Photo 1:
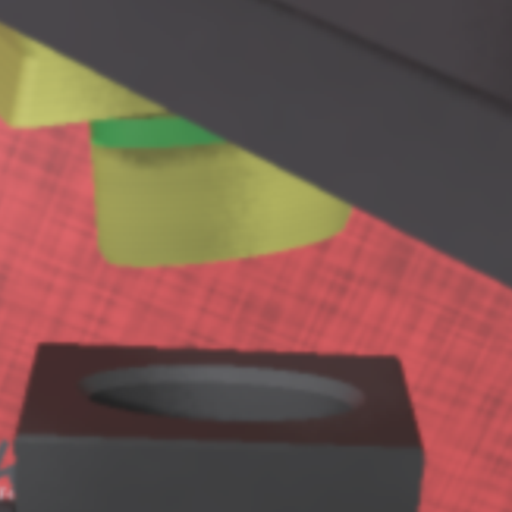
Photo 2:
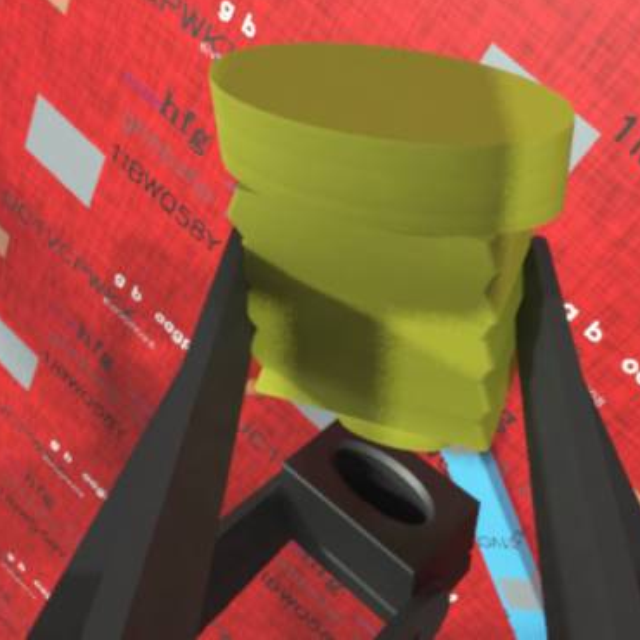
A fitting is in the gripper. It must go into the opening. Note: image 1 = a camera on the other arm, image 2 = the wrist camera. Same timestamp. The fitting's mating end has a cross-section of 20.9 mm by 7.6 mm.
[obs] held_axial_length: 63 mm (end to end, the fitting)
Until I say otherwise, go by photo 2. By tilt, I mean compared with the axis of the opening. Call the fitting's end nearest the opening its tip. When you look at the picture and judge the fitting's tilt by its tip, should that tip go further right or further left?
The tip should go further left.

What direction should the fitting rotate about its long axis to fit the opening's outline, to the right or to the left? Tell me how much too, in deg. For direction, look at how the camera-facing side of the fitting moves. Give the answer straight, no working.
left, 21°

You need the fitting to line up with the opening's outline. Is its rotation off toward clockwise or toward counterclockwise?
It's off toward counterclockwise.

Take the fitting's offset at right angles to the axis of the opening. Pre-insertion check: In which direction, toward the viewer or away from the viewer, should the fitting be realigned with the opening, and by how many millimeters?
Toward the viewer, 2 mm

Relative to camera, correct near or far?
Near

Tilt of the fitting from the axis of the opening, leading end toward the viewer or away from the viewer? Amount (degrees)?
toward, 2°

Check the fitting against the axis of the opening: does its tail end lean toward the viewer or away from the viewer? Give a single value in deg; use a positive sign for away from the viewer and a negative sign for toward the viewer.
+2

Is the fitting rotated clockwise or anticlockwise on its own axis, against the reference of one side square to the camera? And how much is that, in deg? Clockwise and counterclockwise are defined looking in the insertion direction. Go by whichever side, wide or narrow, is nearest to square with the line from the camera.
clockwise, 22°

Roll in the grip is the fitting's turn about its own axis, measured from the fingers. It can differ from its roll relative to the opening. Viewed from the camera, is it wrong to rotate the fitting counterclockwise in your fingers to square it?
No
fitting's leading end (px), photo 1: (228, 241)
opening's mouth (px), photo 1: (221, 392)
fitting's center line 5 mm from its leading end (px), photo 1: (226, 179)
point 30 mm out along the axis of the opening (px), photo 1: (238, 7)
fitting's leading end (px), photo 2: (394, 428)
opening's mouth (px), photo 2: (380, 481)
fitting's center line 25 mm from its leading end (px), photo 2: (391, 317)
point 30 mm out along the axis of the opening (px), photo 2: (385, 362)
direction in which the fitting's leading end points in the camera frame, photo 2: [-0.03, 0.83, 0.56]
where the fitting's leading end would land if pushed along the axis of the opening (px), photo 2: (391, 471)
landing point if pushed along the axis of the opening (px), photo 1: (222, 376)

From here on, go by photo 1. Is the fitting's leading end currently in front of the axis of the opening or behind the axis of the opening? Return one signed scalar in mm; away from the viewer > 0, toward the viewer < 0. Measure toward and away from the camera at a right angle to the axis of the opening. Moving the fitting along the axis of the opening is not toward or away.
+3

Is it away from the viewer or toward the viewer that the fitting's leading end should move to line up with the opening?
toward

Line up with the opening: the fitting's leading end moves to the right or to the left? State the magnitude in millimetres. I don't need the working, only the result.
0 mm
